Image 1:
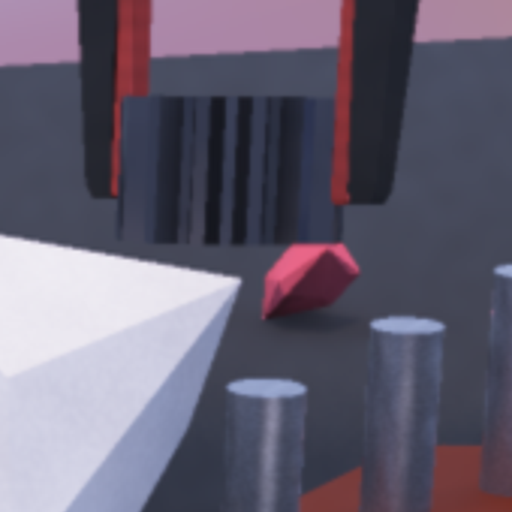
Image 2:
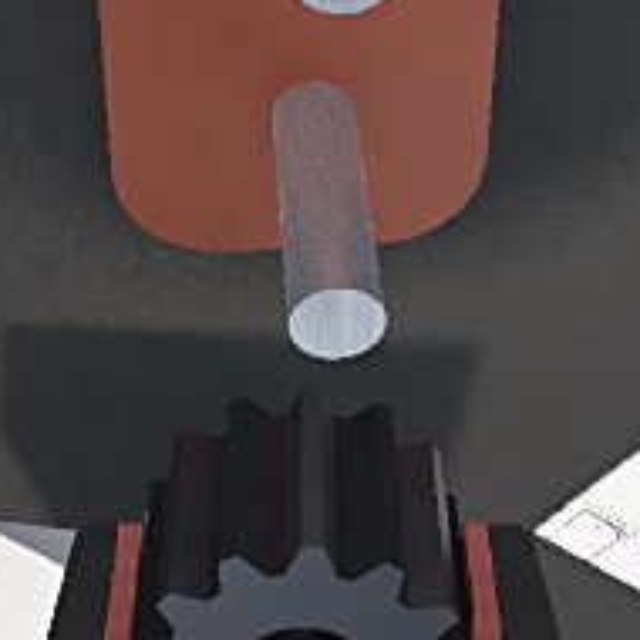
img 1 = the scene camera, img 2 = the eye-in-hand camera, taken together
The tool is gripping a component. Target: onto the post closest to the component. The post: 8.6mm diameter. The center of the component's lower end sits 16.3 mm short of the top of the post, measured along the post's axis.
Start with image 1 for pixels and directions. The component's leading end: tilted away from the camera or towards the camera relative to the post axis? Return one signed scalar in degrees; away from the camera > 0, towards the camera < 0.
-9
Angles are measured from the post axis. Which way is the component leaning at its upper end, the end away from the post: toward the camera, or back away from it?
Back away from it
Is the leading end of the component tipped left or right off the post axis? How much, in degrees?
0 degrees
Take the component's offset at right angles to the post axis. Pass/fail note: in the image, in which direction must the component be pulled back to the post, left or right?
Right
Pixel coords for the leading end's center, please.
(227, 241)
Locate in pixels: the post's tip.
(267, 387)
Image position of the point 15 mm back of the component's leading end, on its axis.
(234, 101)
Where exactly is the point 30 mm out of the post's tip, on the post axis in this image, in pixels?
(281, 114)
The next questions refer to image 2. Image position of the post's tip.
(337, 324)
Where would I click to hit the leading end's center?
(302, 510)
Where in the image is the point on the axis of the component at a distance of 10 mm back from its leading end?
(302, 615)
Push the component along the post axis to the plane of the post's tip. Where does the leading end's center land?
(289, 350)
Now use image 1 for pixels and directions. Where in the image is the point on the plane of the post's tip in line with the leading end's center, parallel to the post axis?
(220, 388)
